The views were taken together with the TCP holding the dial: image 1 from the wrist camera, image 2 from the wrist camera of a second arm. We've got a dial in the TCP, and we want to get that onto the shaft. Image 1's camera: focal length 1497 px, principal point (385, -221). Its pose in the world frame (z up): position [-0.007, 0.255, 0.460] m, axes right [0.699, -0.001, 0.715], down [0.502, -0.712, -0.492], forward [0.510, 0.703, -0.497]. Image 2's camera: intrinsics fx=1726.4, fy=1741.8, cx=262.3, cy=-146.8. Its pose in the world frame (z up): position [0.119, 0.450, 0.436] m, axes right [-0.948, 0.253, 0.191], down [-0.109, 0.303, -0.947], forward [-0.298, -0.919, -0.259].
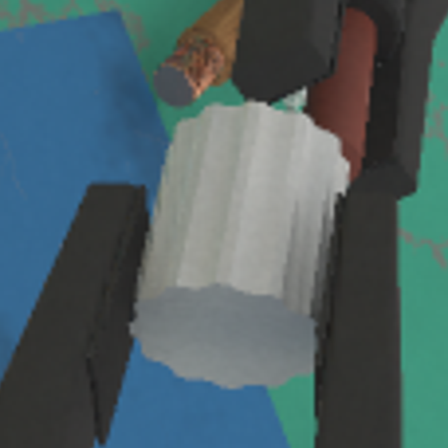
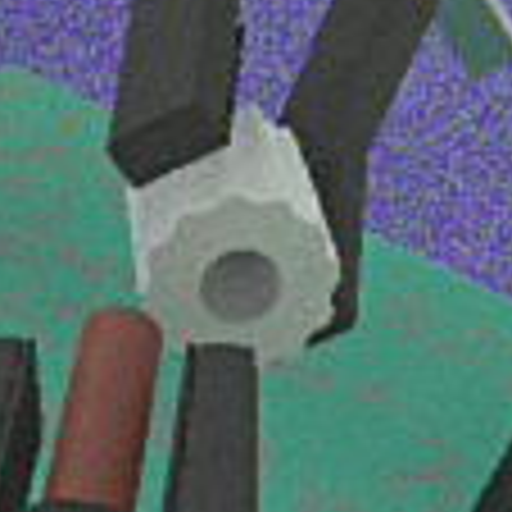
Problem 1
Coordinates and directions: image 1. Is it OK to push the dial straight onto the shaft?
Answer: Not yet. Tilt the dial's back end 14.5° nearer to the camera, pivoting on its leading end. Shift the dial 7 mm to the right and 6 mm further from the camera. Then guide it straight on.
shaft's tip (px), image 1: (328, 161)
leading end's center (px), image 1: (258, 157)
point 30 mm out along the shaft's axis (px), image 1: (293, 405)
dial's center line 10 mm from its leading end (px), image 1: (241, 252)
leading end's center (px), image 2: (241, 286)
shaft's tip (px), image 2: (121, 337)
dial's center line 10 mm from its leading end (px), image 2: (227, 227)
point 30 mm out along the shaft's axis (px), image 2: (164, 120)
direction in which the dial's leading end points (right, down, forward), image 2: [0.14, 0.28, -0.95]
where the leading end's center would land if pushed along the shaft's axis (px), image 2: (233, 353)
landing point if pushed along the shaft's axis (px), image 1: (270, 103)

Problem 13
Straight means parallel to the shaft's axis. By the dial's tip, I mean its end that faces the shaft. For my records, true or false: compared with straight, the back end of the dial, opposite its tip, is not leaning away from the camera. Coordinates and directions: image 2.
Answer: False
